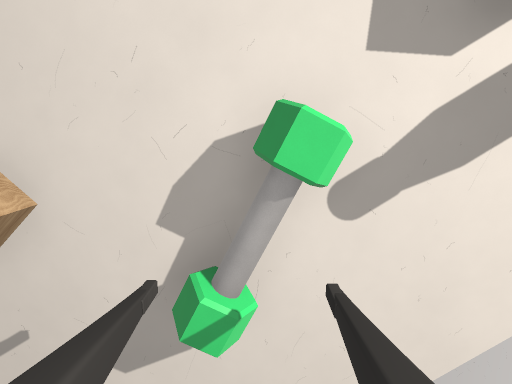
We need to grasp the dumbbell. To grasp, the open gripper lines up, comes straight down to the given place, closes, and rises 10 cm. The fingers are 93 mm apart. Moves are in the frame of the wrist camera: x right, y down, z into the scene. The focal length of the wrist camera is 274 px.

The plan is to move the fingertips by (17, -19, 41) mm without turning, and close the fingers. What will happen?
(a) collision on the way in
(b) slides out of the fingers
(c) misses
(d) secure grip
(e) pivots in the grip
b
